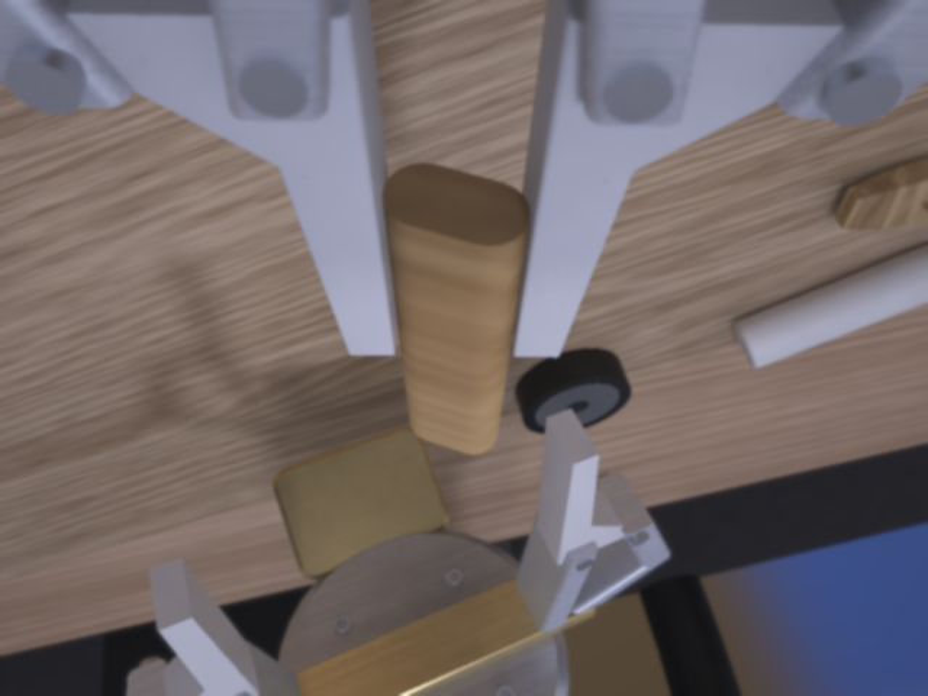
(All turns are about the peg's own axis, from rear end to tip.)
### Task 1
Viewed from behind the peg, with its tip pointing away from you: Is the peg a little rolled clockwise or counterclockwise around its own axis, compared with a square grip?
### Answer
clockwise
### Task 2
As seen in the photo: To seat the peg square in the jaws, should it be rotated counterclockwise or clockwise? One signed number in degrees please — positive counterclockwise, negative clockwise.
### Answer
19
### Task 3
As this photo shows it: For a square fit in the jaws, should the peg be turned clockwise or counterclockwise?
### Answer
counterclockwise
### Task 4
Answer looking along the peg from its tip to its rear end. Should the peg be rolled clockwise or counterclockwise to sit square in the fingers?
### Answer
clockwise
